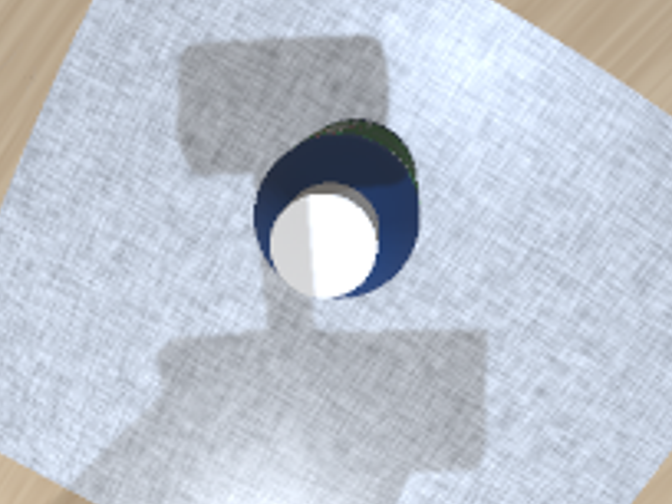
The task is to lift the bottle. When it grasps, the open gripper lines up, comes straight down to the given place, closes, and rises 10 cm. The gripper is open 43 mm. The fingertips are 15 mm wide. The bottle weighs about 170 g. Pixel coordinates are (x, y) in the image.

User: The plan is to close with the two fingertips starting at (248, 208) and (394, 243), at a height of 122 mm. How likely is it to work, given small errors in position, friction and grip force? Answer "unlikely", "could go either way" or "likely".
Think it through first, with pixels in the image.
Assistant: Way in: clear.
The fingers overlap it by 21 mm from their tips.
Width at the pads: 27 mm
Once gripped, the pads press on it head-on.
Weight: about 170 g
Center of mass: (345, 200), 1 mm horizontally from the middle of where it's gripped
The pads can hold that.
Answer: likely
